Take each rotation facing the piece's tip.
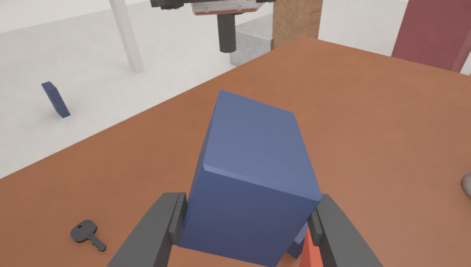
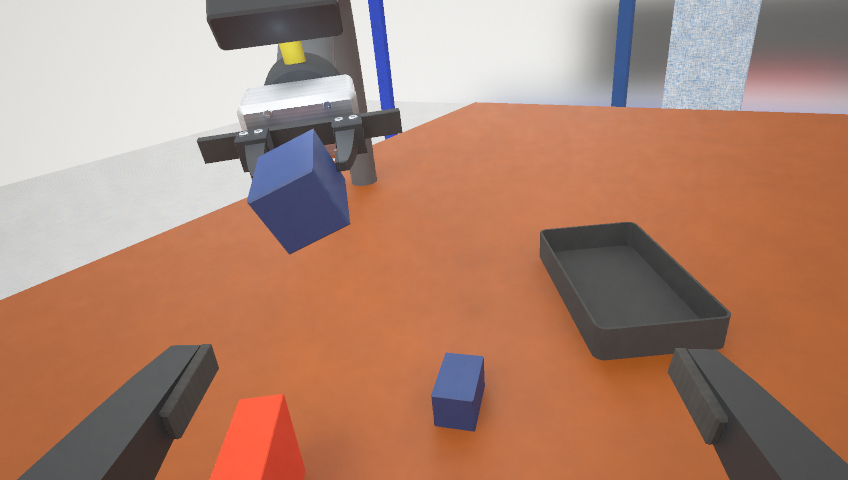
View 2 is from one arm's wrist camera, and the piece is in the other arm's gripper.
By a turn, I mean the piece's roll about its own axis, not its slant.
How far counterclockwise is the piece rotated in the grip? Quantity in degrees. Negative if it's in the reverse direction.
19.0
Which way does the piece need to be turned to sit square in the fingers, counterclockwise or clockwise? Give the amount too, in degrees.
clockwise, 19.0°
